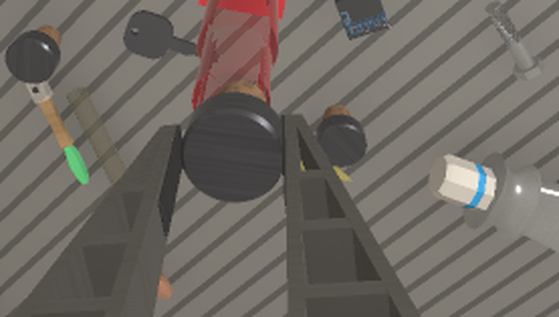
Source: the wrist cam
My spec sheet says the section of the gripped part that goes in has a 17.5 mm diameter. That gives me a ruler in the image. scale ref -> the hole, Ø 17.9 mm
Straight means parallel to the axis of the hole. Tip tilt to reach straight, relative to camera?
4° toward the camera.
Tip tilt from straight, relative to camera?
4° away from the camera.
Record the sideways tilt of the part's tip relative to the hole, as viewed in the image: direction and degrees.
Right, 2°
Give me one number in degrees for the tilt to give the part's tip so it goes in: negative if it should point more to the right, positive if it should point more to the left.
+2°
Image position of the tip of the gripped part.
(241, 104)
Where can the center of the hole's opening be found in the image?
(231, 102)
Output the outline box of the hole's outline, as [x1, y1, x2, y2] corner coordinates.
[198, 72, 263, 130]
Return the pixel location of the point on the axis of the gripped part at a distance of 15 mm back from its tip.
(237, 130)
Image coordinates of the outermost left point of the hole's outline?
(198, 98)
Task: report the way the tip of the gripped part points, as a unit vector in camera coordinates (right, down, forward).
[0.10, -0.26, 0.96]
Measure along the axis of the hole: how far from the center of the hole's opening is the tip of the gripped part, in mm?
2 mm
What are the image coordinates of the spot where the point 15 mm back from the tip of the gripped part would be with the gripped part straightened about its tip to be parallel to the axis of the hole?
(239, 134)
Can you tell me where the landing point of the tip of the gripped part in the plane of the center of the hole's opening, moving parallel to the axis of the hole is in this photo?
(242, 101)
